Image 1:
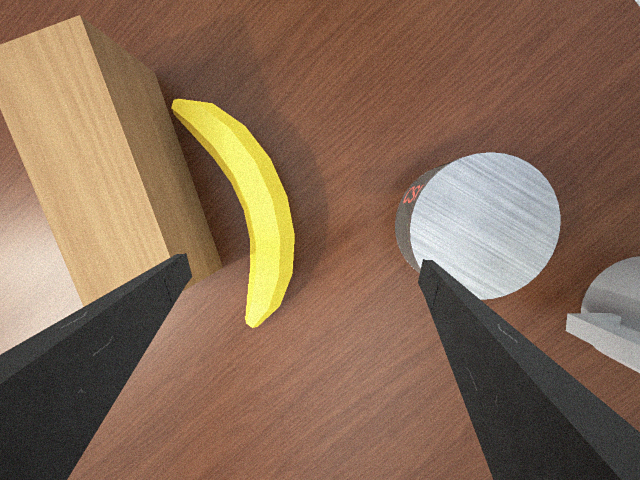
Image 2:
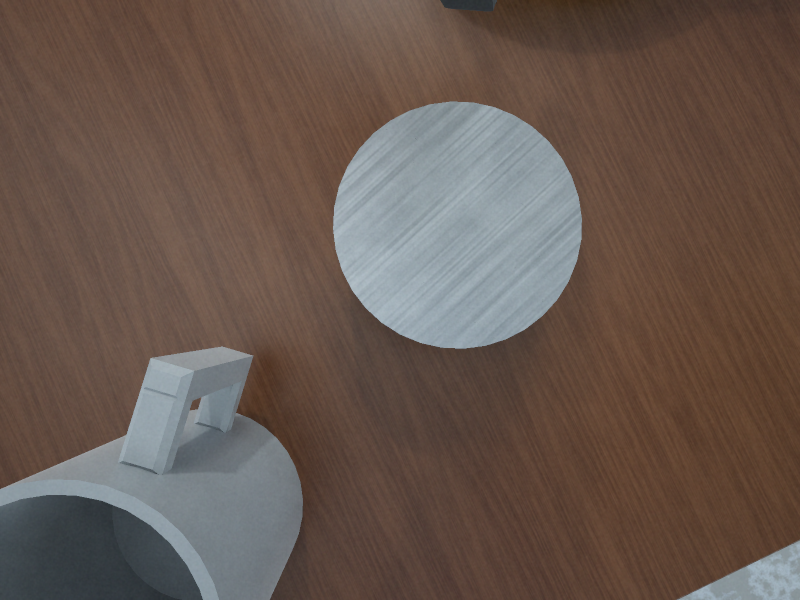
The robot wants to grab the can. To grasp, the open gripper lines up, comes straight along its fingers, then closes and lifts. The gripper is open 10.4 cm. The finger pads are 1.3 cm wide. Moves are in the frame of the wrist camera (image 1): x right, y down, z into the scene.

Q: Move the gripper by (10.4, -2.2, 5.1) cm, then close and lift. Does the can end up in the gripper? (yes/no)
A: yes
